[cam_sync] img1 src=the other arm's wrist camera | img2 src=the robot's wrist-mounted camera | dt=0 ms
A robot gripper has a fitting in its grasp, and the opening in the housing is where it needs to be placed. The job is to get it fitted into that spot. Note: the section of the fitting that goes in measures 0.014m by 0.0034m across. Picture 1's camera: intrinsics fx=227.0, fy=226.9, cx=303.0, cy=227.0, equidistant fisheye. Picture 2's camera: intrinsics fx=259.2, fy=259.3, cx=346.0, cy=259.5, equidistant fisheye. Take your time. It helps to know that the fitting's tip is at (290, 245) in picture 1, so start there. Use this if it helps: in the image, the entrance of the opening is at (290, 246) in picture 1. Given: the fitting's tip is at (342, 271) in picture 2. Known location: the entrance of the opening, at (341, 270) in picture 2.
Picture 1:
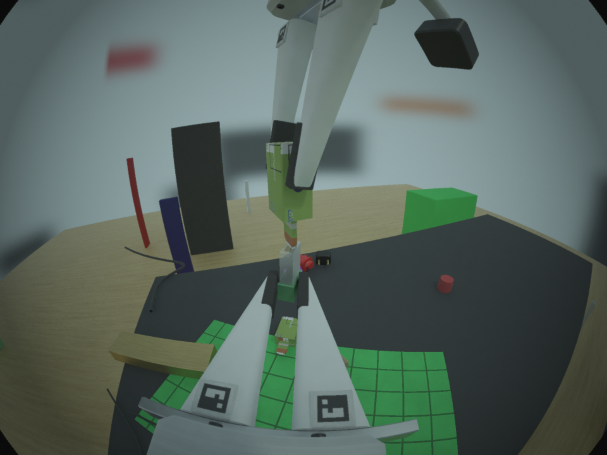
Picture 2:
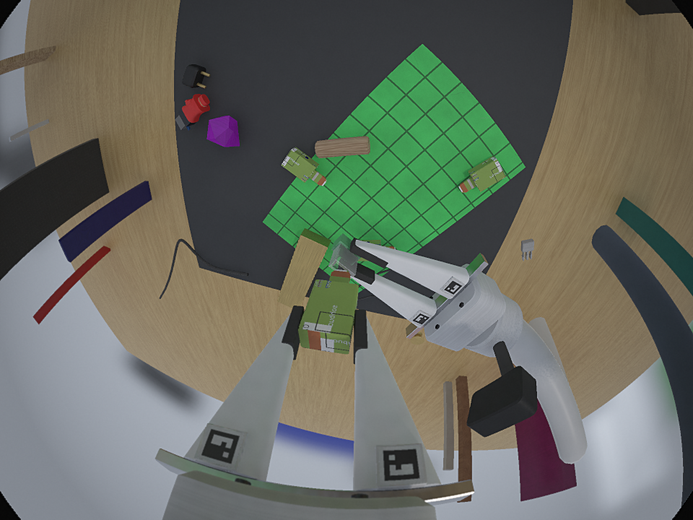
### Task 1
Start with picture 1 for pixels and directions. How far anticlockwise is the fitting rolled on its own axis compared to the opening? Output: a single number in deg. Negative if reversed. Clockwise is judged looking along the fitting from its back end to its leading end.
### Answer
38
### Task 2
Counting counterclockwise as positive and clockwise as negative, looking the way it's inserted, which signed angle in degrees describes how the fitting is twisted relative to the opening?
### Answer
38°
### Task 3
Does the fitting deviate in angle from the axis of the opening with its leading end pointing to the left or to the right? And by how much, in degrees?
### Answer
3° right
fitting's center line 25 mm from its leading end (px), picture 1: (289, 209)
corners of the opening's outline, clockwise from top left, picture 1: (290, 240), (297, 241), (290, 252), (283, 250)
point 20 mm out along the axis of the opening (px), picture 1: (291, 217)
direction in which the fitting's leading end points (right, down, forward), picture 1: [0.01, 0.92, 0.39]
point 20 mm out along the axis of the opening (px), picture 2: (337, 287)
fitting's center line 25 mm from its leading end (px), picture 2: (336, 294)
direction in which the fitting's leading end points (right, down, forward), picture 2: [0.14, -0.58, 0.80]
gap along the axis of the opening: 0 mm
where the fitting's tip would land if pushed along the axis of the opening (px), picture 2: (342, 270)
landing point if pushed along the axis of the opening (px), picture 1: (290, 246)
